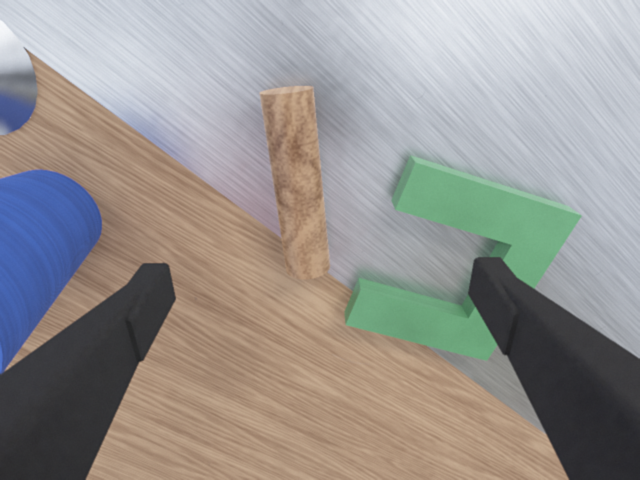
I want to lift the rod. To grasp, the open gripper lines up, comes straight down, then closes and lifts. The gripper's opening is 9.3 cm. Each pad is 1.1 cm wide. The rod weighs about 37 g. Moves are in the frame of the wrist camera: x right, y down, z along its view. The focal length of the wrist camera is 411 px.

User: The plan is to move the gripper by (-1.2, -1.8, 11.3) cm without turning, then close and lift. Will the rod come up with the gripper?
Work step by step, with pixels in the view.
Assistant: Open fingertips: (220, 231) and (379, 229)
Their height above the table: 1.6 cm
Way in: clear.
The fingers overlap it by 1.2 cm from their tips.
Width at the pads: 2.7 cm
Once gripped, the pads press on it about 15° from head-on.
Weight: about 37 g
Center of mass: (298, 187), 2.6 cm horizontally from the middle of where it's gripped
The pads can hold that.
Answer: Yes

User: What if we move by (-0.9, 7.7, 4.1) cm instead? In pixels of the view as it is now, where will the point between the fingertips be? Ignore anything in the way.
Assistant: (299, 457)

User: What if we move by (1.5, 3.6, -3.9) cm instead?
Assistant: (392, 462)
